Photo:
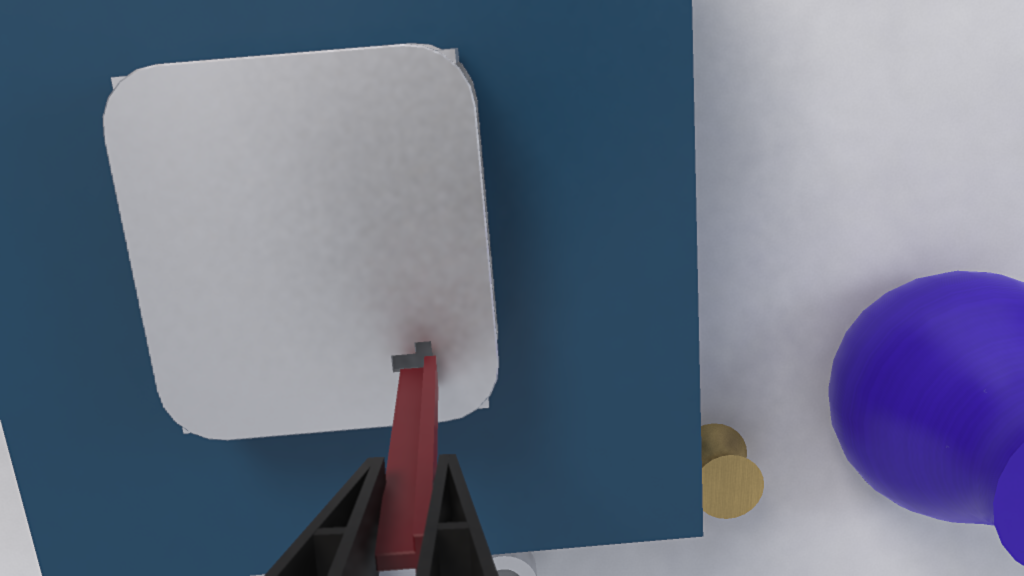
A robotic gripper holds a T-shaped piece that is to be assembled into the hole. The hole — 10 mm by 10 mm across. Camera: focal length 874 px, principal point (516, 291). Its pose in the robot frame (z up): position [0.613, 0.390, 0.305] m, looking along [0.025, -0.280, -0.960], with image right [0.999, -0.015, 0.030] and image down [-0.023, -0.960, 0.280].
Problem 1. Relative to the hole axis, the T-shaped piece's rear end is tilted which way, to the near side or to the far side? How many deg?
1° to the near side
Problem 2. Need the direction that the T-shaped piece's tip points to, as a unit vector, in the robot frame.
[-0.05, -0.01, -1.00]
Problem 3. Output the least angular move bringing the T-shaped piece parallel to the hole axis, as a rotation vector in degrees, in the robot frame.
[1, -3, 0]
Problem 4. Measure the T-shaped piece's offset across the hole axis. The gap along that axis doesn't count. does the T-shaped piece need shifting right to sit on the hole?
no
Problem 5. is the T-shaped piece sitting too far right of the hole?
yes
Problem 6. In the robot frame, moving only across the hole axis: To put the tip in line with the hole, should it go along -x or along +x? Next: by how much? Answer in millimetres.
1.6 mm -x
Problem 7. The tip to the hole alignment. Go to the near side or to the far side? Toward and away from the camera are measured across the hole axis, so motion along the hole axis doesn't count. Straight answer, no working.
Near side
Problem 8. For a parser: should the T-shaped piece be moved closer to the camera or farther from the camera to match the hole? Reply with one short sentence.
It should be moved closer to the camera.
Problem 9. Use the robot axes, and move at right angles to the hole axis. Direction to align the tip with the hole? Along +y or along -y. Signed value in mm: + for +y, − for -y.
2.4
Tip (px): (419, 373)
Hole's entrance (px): (412, 362)
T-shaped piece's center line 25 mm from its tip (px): (415, 415)
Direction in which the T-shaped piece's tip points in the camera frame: [-0.08, -0.27, 0.96]
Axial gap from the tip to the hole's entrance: 1.3 mm
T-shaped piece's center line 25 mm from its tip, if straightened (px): (410, 417)
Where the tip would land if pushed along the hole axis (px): (419, 371)
